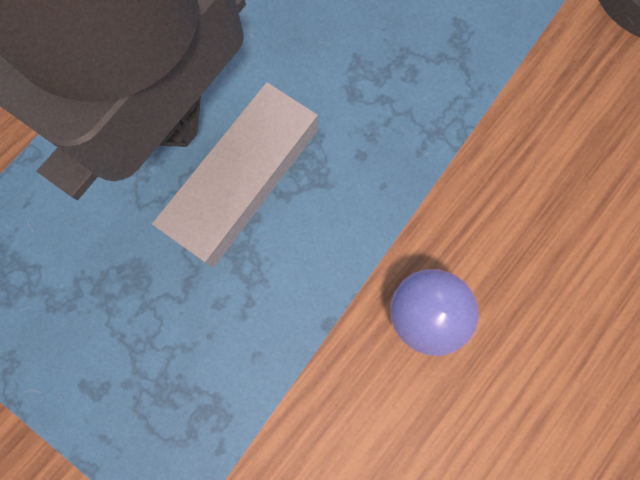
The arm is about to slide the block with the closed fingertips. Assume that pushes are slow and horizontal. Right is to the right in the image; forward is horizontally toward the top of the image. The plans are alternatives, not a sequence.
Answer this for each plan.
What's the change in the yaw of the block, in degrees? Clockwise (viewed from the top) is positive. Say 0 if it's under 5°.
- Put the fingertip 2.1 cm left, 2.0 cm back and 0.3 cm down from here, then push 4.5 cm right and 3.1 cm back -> -30
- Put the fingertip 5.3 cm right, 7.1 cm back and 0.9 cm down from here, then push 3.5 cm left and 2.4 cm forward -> 26
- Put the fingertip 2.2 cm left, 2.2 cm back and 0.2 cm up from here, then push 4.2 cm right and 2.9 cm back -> -27
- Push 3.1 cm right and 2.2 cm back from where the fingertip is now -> 0
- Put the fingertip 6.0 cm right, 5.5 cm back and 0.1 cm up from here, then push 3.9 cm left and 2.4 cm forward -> 28
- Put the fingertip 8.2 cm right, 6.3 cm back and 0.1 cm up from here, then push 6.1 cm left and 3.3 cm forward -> 23
